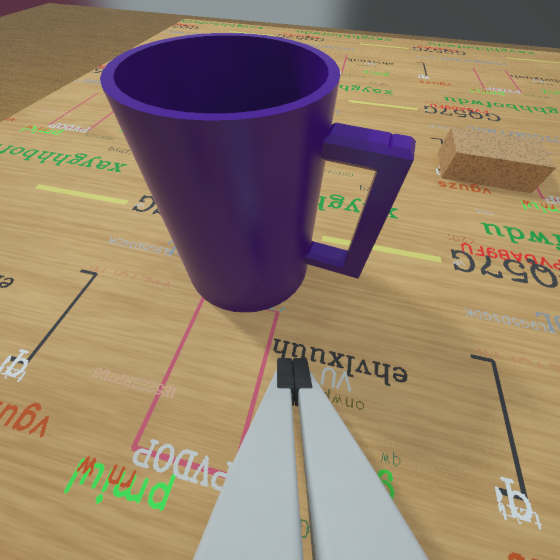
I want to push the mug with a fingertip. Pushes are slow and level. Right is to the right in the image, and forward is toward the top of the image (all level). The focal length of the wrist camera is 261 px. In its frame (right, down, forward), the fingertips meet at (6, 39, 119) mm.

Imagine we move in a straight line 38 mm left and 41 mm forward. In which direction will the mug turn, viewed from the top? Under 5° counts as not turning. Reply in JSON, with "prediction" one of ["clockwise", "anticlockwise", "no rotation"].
{"prediction": "clockwise"}
